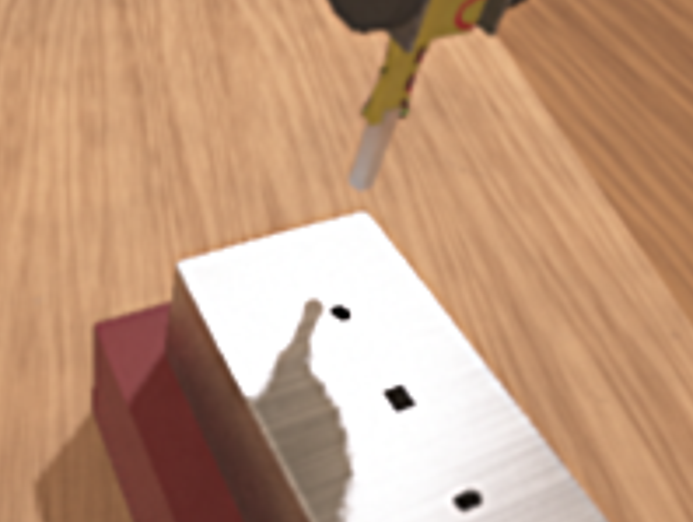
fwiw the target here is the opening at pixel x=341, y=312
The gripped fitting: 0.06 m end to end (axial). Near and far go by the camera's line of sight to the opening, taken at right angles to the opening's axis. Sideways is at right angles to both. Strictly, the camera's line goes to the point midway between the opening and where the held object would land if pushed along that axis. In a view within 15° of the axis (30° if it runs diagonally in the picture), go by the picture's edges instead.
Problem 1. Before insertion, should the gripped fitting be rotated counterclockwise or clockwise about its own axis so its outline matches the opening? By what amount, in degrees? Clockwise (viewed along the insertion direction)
Can't tell exactly from this view: probably between 29° clockwise and 11° counterclockwise. I'd look again from closer, or from another side.

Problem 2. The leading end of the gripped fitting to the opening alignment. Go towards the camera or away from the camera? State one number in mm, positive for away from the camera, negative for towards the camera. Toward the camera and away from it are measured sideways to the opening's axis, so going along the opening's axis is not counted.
-13.3

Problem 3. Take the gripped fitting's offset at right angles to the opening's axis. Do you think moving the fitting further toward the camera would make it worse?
No

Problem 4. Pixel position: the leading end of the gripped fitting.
(359, 182)

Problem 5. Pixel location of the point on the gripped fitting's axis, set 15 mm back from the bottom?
(381, 120)

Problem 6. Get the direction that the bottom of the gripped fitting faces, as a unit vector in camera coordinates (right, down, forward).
[-0.08, 0.71, 0.70]

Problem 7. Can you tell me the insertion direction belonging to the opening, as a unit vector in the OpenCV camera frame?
[-0.09, 0.73, 0.68]

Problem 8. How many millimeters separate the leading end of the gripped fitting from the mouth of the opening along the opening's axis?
20.2 mm

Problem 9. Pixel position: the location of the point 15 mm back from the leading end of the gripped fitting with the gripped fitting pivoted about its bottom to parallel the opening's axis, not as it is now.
(381, 119)

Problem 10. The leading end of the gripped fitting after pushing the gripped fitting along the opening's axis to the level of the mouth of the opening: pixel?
(334, 255)
